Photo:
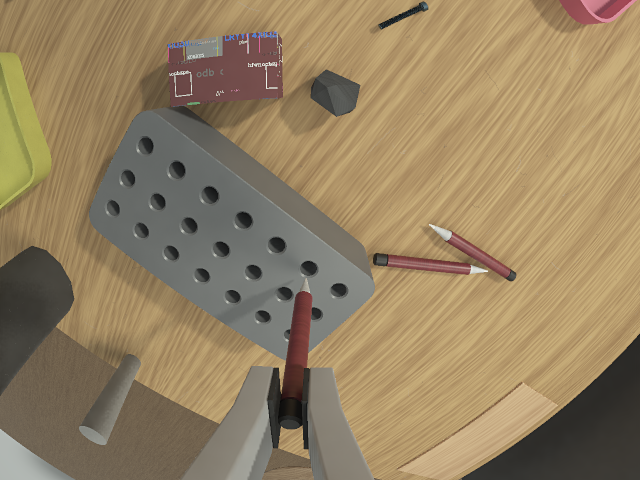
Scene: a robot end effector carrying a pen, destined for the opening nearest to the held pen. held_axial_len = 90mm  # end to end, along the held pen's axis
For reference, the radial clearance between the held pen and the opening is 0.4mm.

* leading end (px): (306, 278)
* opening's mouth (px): (308, 269)
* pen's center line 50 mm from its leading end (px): (298, 344)
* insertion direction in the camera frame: [0.00, -0.42, 0.91]
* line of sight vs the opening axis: 30°
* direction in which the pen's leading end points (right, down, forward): [0.03, -0.45, 0.89]
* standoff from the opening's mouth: 6.2 mm
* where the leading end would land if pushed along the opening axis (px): (306, 272)
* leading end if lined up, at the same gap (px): (308, 275)
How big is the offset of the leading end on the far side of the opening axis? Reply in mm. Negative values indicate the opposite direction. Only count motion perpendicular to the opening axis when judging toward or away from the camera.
2.3
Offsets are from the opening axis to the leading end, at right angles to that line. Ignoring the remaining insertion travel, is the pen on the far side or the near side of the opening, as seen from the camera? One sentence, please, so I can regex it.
It is on the far side.
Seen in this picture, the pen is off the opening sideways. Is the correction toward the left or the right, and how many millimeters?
Toward the right, 0.9 mm
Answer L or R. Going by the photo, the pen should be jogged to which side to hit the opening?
R
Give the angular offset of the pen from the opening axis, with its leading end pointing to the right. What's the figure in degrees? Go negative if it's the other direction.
1
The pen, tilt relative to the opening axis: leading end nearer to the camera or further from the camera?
nearer
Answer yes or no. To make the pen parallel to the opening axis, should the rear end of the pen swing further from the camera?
no
